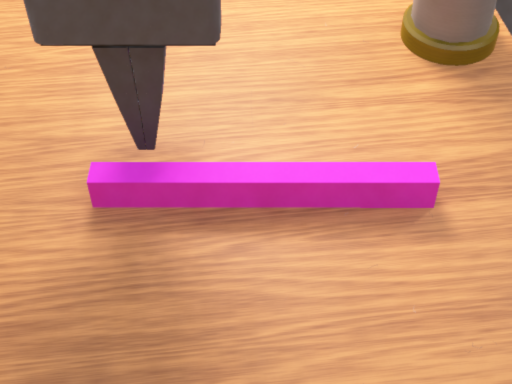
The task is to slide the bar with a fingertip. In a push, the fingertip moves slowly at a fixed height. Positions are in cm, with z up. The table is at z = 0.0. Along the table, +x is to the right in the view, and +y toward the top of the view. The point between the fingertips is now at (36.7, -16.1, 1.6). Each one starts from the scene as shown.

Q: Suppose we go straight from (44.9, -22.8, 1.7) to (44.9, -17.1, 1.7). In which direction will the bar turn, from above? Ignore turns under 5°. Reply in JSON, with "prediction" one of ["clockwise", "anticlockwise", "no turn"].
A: {"prediction": "clockwise"}

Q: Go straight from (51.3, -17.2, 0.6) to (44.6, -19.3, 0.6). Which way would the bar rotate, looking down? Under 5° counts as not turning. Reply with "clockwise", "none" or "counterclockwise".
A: none

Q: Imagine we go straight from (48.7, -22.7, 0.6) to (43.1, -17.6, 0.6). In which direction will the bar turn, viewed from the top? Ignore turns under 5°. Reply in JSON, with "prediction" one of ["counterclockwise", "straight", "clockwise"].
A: {"prediction": "straight"}

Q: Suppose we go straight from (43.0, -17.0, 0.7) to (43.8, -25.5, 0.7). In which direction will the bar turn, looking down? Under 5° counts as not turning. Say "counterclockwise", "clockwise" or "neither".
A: counterclockwise

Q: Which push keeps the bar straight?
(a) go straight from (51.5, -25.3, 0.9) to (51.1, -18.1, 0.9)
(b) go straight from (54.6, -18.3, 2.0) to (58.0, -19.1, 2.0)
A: (b)

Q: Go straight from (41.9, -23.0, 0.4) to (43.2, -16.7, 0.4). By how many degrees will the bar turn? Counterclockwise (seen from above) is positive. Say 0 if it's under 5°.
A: -21

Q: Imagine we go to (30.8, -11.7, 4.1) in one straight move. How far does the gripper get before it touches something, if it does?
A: All the way

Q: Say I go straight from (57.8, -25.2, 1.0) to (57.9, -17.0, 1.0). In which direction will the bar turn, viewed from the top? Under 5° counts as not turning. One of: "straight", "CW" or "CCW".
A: CCW

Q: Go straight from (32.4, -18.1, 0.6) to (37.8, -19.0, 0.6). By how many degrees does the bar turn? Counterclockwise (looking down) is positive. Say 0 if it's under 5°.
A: 0

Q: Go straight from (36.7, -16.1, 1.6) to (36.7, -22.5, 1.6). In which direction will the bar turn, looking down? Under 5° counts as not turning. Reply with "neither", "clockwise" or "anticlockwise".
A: anticlockwise
